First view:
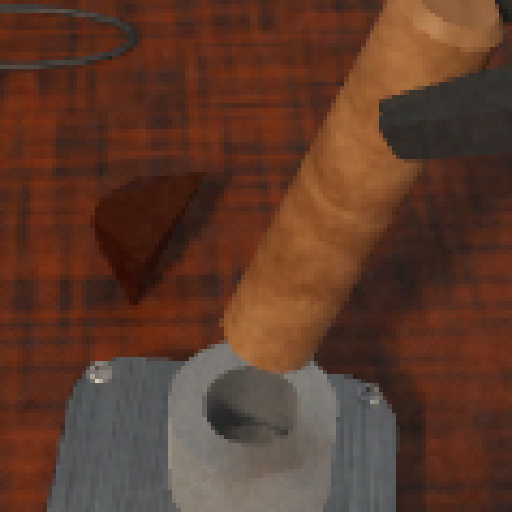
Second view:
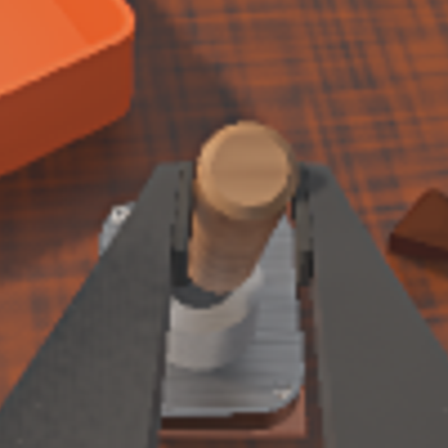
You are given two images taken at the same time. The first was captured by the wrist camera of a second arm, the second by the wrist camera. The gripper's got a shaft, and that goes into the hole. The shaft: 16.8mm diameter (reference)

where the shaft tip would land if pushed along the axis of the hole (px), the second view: (219, 284)
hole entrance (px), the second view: (200, 278)
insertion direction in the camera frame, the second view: [-0.04, 0.64, 0.77]
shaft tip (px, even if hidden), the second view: (219, 258)
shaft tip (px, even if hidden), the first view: (264, 340)
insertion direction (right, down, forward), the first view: [0.03, 0.73, 0.68]
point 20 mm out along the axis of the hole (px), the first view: (254, 331)
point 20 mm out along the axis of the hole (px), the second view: (200, 236)
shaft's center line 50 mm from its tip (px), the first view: (378, 138)

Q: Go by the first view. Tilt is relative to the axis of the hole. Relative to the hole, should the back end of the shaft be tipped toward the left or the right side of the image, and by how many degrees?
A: Toward the left side, 19 degrees
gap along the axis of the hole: 12.5 mm
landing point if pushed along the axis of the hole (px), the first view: (263, 385)
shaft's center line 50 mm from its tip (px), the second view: (236, 208)

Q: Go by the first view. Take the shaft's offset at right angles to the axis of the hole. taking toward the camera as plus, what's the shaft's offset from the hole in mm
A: -4.4 mm

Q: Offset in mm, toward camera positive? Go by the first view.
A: -4.4 mm
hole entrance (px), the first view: (251, 405)

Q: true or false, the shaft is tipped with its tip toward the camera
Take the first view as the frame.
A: true

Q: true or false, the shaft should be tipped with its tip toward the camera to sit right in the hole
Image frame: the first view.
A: false

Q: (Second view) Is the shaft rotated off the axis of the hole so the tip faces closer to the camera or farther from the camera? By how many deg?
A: farther, 18°

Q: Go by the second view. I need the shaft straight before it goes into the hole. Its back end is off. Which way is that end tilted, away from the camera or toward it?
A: Toward the camera.

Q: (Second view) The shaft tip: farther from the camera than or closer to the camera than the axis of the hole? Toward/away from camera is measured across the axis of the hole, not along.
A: closer
